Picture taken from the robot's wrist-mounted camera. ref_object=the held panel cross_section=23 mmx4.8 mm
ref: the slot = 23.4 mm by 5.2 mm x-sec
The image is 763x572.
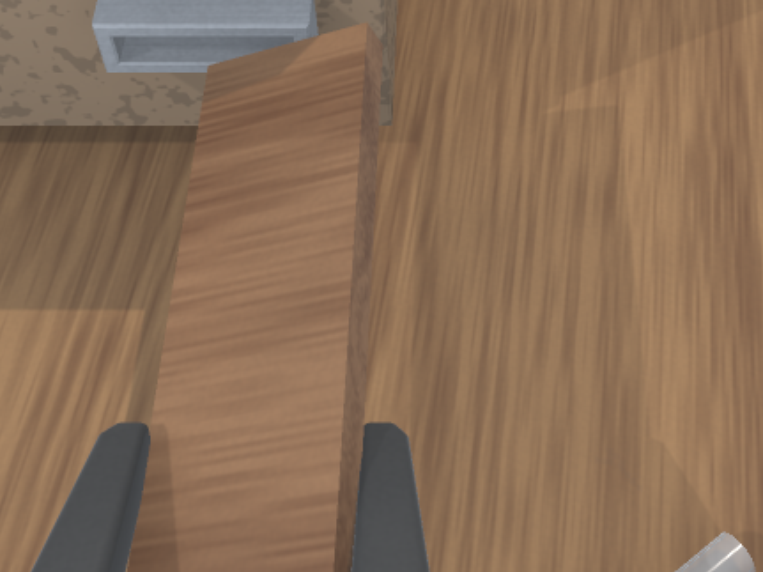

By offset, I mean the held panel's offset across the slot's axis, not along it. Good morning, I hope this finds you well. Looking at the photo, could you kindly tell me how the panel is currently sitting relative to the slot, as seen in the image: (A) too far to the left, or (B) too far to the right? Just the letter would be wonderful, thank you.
B
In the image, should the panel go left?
Yes
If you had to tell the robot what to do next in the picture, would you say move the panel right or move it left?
I'd say move it left.
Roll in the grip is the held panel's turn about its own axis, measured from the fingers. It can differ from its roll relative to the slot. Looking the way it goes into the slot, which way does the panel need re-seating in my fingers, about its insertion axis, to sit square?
Clockwise
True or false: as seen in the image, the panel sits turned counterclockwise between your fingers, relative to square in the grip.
True
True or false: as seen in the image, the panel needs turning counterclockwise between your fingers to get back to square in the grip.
False
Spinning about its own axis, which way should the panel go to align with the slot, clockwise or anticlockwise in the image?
It should go clockwise.
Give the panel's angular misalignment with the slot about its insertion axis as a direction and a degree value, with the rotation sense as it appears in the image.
anticlockwise 22 deg
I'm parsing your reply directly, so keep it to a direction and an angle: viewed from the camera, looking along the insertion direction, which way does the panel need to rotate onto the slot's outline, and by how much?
clockwise 22°
